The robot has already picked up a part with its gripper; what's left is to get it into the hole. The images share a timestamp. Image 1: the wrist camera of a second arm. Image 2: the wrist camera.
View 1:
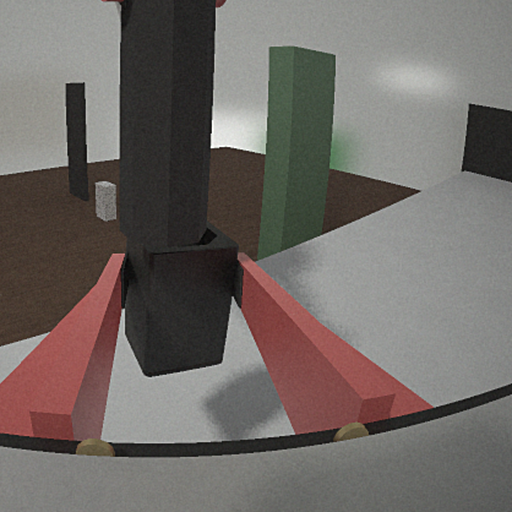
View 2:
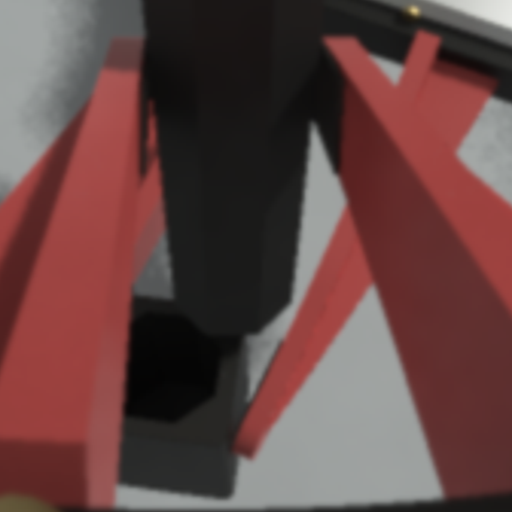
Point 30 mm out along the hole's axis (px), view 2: [146, 312]
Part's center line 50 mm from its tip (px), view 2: [233, 160]
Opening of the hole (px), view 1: [180, 233]
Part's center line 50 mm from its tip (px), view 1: [167, 68]
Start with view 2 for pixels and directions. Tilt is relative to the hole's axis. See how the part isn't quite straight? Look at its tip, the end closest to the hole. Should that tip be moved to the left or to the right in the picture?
Right
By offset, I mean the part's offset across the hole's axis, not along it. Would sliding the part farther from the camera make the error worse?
Yes
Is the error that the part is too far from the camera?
Yes
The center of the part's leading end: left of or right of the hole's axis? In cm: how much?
Right, 1.8 cm
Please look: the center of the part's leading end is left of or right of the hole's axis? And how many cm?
Right, 1.8 cm
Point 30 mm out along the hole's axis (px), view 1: [185, 153]
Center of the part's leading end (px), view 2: [232, 283]
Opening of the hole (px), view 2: [160, 366]
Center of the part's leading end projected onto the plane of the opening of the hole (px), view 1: [161, 255]
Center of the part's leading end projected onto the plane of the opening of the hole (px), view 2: [234, 298]
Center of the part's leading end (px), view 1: [163, 230]
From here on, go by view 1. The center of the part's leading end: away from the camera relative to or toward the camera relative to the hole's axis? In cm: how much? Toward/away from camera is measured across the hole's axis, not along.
Toward, 2.2 cm
